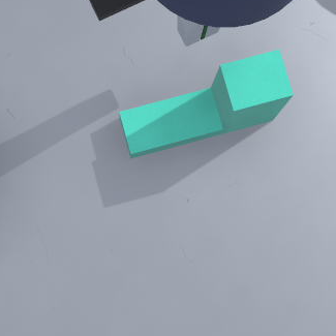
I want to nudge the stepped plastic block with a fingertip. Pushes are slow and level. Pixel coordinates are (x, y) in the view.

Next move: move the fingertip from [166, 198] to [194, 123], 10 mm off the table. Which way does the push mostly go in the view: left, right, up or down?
up

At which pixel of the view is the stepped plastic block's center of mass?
[224, 103]

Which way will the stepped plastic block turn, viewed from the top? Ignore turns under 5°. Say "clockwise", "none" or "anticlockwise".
clockwise
